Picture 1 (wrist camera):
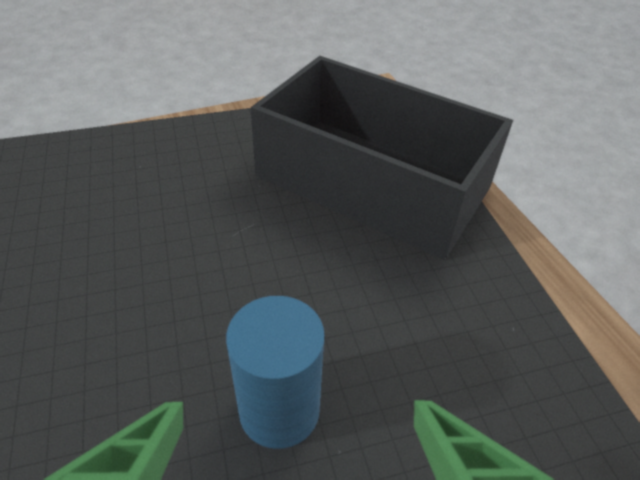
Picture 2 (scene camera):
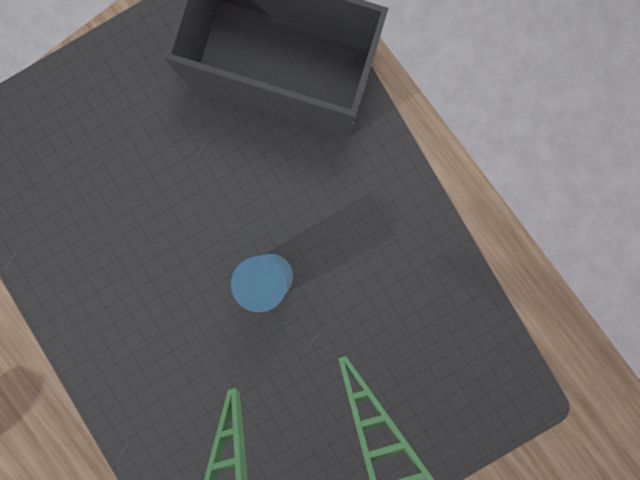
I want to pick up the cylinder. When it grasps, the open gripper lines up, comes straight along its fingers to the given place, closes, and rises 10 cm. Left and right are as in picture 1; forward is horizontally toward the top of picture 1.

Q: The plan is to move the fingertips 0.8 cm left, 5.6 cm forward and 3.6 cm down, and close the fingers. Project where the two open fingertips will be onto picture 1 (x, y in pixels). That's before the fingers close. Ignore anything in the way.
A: (203, 316) and (360, 316)

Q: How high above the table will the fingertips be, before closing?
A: 6.5 cm

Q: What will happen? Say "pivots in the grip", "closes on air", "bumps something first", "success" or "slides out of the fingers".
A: closes on air
